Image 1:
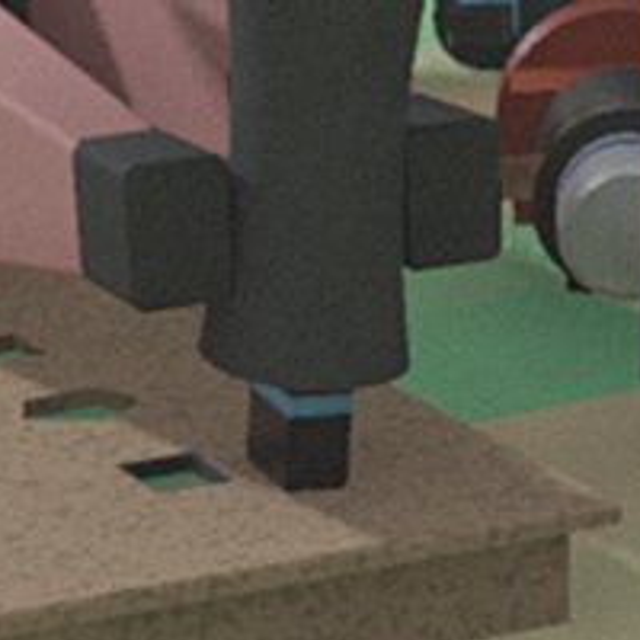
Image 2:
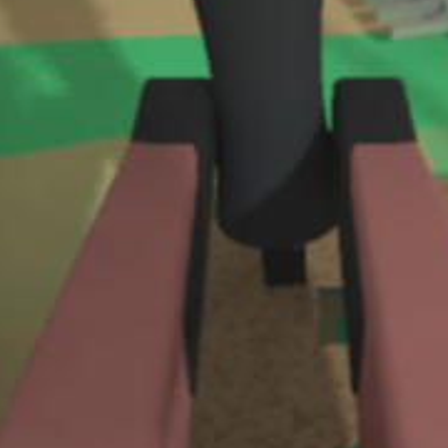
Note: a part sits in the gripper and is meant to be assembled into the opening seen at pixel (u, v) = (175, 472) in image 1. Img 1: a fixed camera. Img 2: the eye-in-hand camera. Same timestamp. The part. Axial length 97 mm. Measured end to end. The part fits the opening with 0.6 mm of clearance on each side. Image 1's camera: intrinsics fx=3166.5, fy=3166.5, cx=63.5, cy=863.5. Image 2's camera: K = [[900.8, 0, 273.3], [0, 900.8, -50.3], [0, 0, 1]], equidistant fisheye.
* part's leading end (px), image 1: (295, 474)
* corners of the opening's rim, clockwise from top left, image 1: (117, 464), (191, 451), (234, 480), (158, 493)
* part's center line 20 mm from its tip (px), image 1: (311, 224)
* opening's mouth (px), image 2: (346, 314)
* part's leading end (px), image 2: (286, 266)
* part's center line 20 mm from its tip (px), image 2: (272, 133)
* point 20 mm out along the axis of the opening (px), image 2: (355, 187)
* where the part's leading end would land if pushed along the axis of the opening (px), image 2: (286, 270)
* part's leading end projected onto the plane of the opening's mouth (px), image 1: (296, 482)

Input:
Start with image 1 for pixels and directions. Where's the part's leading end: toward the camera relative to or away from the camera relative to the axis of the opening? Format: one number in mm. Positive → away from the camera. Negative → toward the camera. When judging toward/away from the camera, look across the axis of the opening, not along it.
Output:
-5.3

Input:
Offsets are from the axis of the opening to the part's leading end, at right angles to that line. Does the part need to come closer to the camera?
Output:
No.

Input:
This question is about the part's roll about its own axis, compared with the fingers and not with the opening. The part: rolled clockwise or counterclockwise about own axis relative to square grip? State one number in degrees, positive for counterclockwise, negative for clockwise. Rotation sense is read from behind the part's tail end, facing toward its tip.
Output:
0

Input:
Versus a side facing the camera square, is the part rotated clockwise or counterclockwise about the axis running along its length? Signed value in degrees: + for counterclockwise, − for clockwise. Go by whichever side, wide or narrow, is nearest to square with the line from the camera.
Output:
22

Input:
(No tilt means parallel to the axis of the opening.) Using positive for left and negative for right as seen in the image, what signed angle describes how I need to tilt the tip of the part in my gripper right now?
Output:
-6°

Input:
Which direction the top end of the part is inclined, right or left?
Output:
It is inclined to the right.

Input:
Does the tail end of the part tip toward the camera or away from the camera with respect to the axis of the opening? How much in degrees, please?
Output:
3° toward

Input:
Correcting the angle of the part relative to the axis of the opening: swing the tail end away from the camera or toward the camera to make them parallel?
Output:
away
